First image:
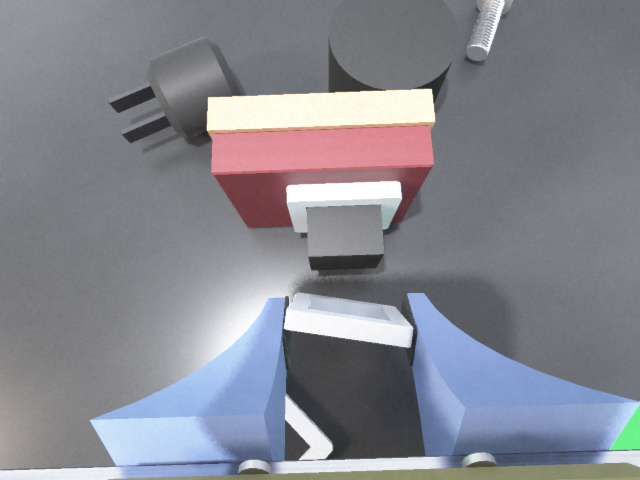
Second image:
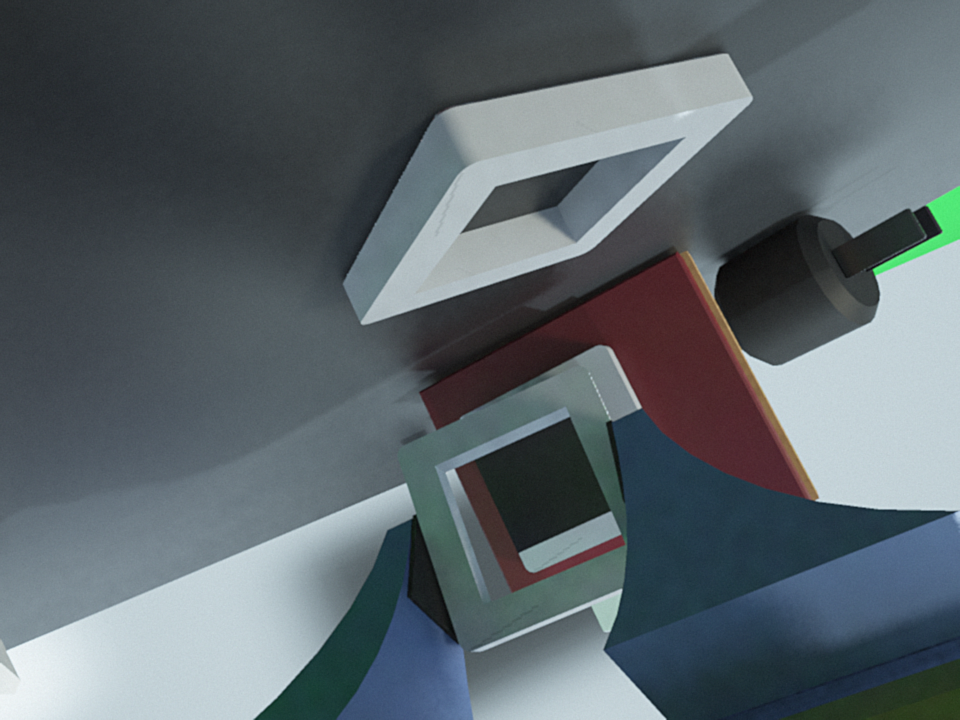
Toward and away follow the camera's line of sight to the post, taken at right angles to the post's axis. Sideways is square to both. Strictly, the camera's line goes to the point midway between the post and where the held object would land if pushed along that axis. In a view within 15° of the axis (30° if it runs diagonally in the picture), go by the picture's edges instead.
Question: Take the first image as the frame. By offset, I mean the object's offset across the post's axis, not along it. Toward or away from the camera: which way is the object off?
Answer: Toward the camera
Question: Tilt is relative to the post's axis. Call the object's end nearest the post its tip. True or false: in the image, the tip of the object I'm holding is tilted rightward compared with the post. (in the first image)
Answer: True
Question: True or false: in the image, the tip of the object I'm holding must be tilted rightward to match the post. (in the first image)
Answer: False
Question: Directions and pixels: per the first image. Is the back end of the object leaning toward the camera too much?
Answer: No
